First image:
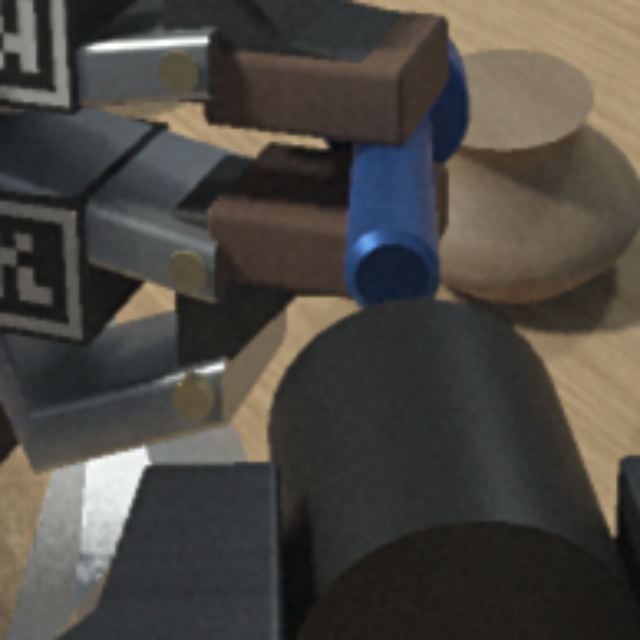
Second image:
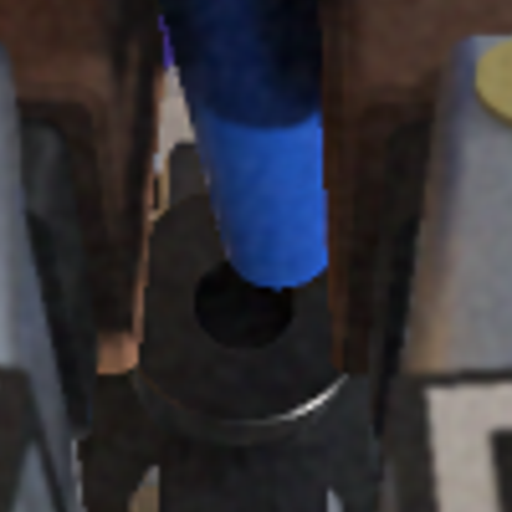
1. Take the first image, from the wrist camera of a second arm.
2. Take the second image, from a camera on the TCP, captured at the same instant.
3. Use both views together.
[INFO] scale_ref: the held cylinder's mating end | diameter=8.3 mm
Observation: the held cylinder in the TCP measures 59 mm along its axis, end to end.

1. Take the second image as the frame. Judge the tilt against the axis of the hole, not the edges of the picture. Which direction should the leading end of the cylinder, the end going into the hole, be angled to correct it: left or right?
left
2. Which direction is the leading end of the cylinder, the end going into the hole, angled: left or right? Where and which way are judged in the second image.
right
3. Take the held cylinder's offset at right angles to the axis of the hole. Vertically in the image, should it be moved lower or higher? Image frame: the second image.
Lower
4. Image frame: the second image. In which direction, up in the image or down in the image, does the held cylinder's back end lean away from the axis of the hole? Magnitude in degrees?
Up, 7°
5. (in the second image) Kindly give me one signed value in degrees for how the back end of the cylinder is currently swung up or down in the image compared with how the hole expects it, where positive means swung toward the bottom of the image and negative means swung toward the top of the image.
-7°
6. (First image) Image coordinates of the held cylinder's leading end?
x=392, y=279
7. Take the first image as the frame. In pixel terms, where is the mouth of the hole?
x=412, y=424
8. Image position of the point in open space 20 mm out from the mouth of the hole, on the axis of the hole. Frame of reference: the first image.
x=380, y=280
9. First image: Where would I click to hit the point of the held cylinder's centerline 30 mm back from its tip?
x=392, y=159
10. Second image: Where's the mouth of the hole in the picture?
x=244, y=302
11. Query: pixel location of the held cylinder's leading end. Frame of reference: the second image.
x=280, y=241
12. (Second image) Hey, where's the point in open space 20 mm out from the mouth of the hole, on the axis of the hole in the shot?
x=256, y=238
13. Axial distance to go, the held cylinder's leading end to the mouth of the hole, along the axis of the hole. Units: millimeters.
17.0 mm
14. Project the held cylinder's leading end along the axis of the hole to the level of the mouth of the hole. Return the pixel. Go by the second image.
x=267, y=295
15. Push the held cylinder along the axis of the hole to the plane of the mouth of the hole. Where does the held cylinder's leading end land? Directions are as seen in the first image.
x=422, y=401
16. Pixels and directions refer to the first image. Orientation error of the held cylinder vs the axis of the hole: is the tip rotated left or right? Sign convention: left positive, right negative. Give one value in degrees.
+6
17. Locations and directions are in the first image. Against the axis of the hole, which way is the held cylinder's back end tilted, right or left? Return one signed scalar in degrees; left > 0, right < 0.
-6
